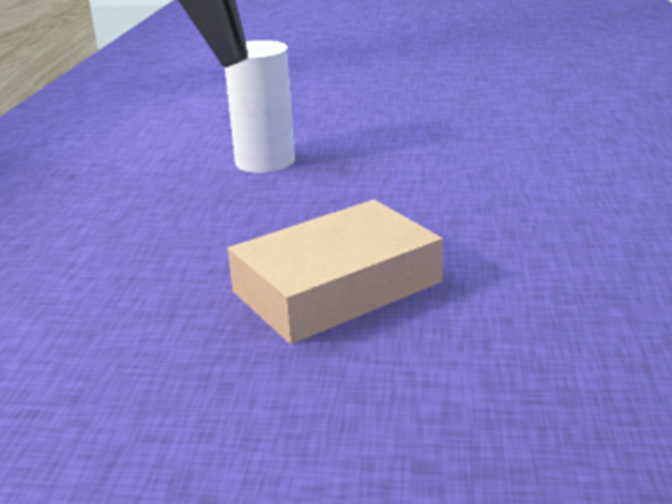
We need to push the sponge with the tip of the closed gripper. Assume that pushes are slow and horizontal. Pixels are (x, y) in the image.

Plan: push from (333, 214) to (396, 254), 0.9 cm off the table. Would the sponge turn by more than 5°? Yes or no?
Yes
